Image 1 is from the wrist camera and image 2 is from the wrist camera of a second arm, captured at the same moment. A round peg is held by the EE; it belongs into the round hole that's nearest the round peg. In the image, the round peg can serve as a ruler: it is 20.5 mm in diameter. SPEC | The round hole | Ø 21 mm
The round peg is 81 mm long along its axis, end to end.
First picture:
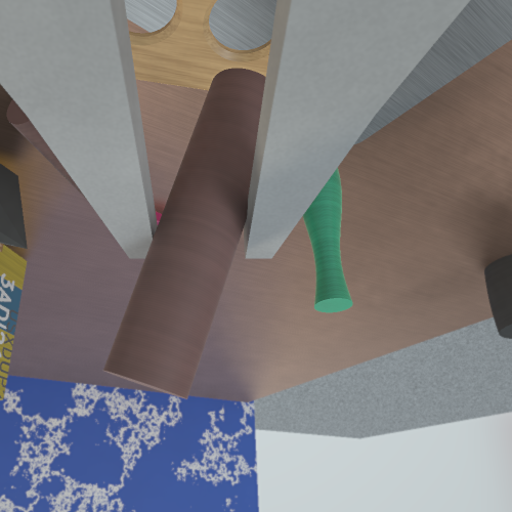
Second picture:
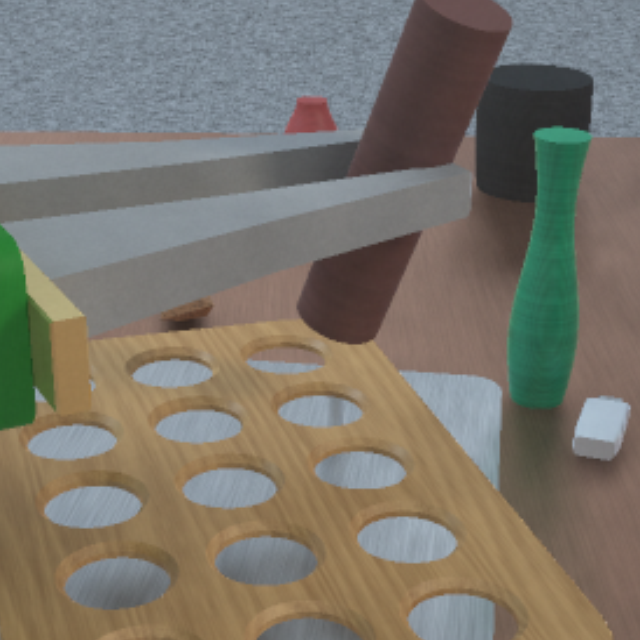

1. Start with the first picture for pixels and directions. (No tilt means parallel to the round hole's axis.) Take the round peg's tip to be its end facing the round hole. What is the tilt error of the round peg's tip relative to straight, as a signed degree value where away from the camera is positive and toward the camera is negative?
-7.5°
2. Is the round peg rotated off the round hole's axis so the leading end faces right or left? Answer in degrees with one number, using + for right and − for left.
+19.4
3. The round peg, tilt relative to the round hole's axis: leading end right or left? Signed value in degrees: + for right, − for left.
+19.4
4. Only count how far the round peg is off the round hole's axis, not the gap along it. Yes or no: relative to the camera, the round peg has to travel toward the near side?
Yes
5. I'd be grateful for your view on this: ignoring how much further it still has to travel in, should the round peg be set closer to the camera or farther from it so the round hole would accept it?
closer
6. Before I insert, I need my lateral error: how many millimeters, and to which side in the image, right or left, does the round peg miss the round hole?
1 mm, left
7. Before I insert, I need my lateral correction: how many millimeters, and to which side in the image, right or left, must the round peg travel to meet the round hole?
1 mm, right
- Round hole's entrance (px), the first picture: (246, 25)
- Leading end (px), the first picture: (247, 95)
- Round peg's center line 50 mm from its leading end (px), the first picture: (188, 263)
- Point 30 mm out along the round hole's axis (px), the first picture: (250, 105)
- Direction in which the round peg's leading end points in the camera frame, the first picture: [0.31, -0.92, 0.24]
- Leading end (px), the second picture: (338, 316)
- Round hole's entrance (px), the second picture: (320, 403)
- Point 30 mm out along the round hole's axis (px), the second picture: (322, 289)
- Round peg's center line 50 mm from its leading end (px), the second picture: (412, 137)
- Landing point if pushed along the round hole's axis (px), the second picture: (335, 400)
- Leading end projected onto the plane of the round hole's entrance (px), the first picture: (244, 38)
